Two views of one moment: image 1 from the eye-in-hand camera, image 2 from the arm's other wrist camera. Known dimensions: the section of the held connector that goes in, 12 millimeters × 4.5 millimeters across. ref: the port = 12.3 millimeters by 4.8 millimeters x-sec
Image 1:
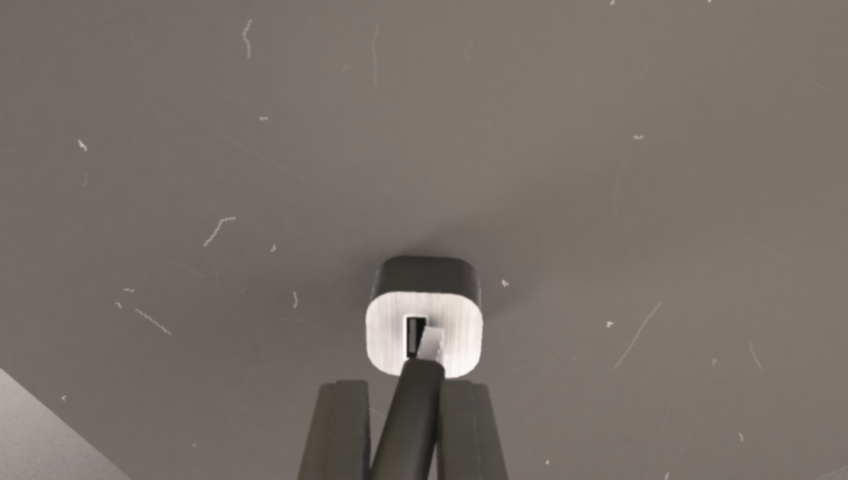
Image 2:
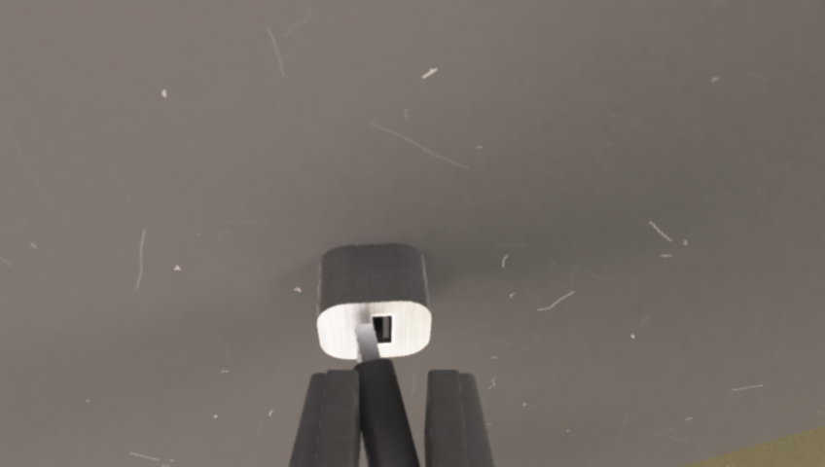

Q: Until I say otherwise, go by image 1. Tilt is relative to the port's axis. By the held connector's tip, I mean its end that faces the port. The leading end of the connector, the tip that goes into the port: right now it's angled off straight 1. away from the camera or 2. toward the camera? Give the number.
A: 2
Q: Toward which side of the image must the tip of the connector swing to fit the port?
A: Left
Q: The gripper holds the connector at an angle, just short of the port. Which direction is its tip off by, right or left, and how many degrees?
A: Right, 8 degrees
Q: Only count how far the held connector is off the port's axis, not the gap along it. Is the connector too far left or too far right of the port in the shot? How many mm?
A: Right, 4.6 mm
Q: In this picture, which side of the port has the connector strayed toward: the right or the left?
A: It has strayed toward the right.
